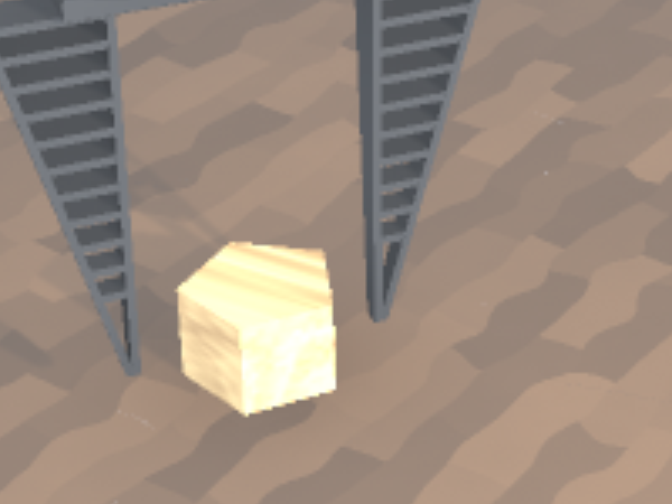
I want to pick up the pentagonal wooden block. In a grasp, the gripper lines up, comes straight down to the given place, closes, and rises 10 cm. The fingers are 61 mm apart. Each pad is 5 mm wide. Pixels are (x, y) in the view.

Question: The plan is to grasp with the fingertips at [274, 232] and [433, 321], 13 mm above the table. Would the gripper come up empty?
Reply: Yes
